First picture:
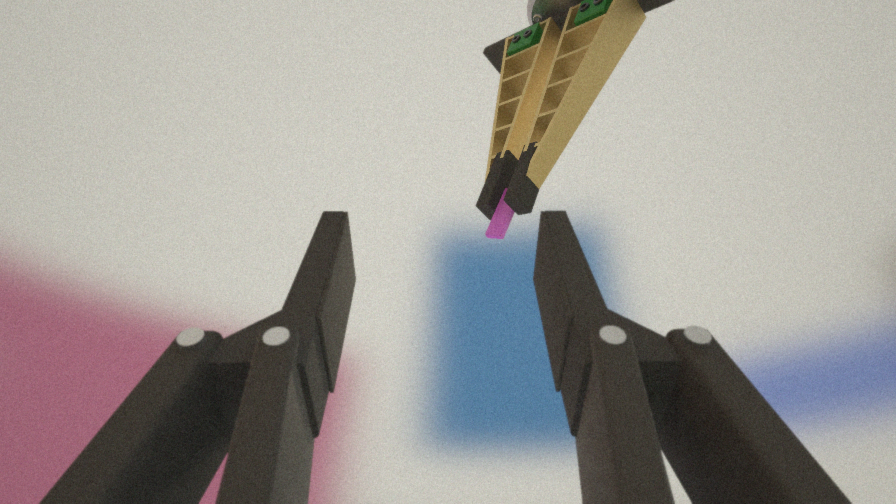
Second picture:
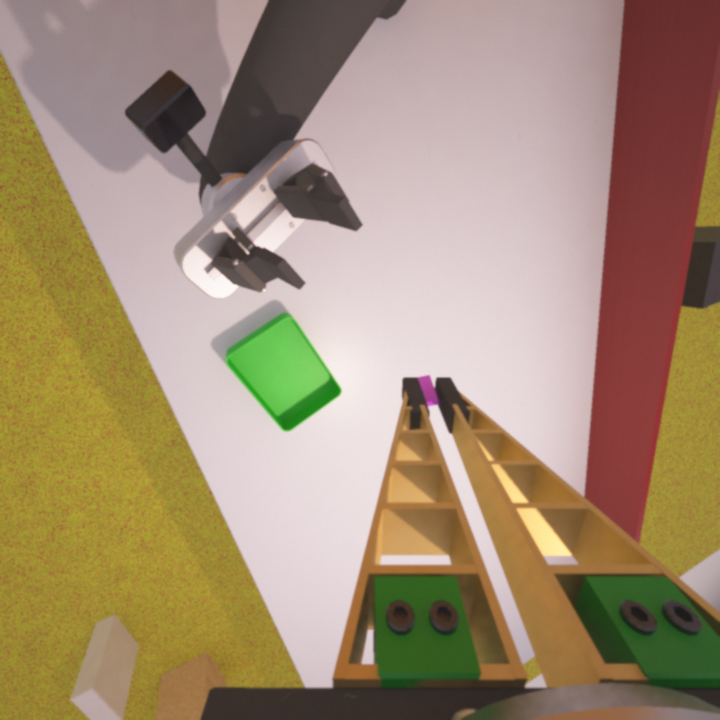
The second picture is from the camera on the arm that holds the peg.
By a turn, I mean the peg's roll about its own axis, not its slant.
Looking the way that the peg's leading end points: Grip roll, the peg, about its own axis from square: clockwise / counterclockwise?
counterclockwise
